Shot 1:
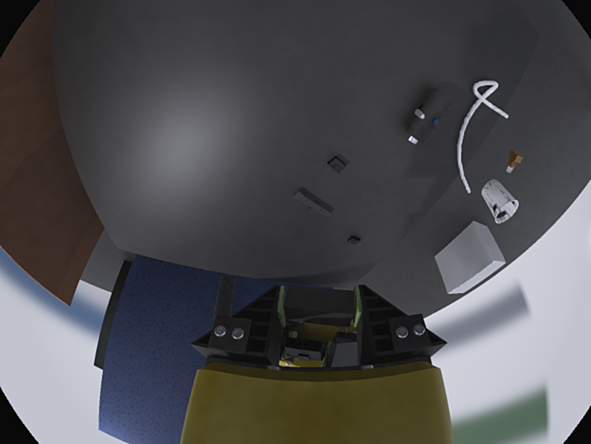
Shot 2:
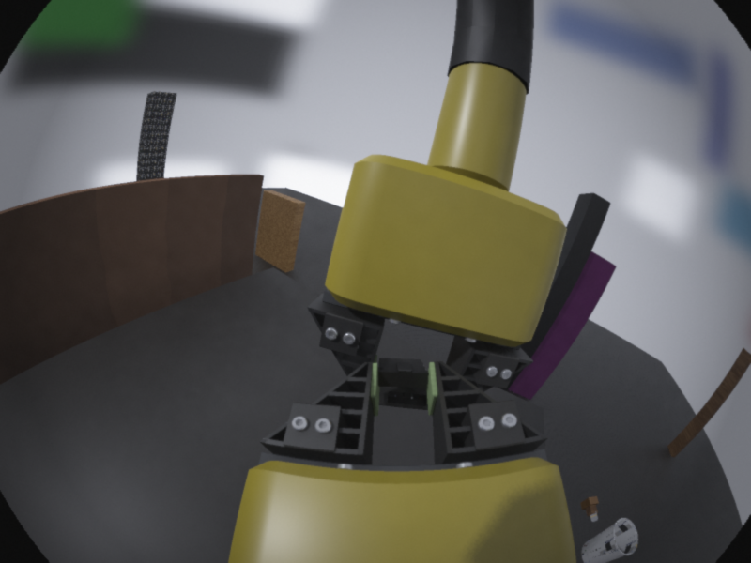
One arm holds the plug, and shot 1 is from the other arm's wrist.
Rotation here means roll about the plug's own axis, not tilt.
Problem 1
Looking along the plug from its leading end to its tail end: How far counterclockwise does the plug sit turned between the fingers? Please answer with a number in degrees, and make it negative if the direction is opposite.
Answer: 6
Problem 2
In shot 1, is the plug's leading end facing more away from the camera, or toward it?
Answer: toward
